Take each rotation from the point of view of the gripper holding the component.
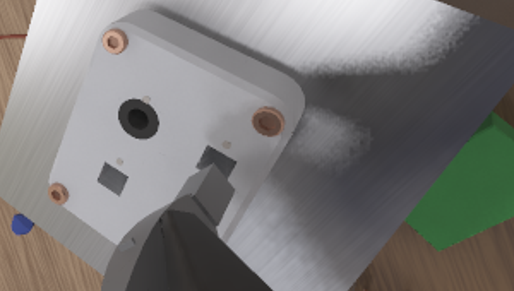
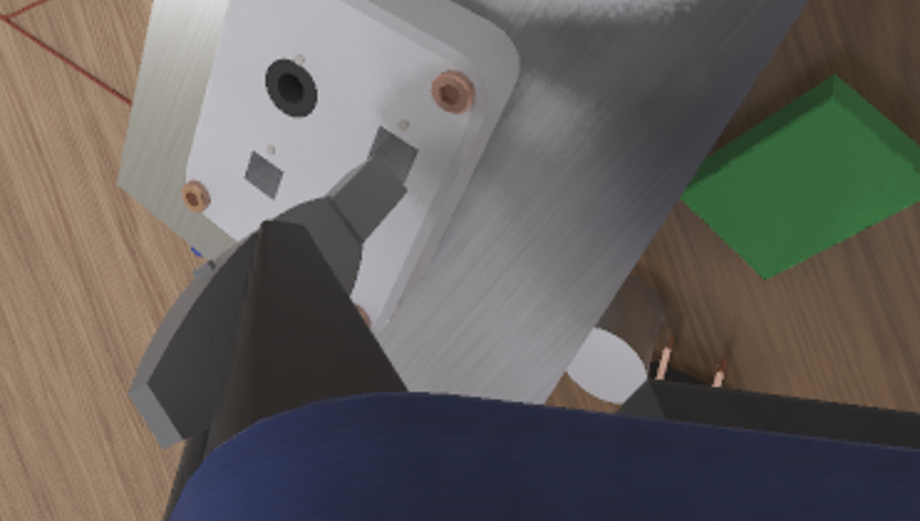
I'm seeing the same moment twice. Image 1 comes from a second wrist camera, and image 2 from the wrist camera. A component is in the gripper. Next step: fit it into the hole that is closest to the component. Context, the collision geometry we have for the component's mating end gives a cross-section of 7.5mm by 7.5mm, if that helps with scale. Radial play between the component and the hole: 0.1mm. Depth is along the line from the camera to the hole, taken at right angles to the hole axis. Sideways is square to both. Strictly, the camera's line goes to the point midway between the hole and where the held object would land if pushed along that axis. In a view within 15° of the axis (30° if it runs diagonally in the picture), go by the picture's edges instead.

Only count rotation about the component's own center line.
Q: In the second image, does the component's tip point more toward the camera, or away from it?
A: away

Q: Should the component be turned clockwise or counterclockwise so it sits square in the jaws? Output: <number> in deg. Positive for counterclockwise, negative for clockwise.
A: 22
